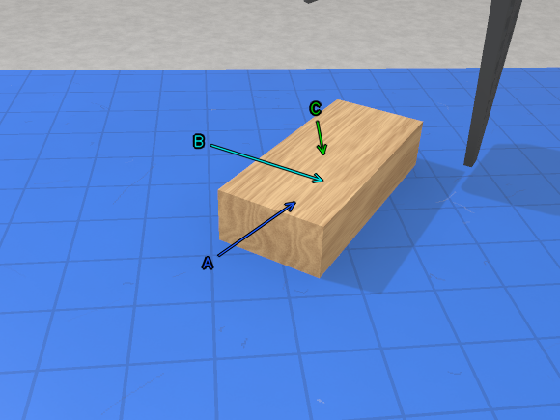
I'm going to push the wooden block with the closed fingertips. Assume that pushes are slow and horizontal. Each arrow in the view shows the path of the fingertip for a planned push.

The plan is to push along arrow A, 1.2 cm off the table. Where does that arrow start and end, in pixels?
From (218, 255) to (294, 203)

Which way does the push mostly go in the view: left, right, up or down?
right

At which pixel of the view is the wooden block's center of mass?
(329, 175)

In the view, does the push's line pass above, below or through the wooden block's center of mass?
Through it

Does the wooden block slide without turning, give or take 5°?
Yes.
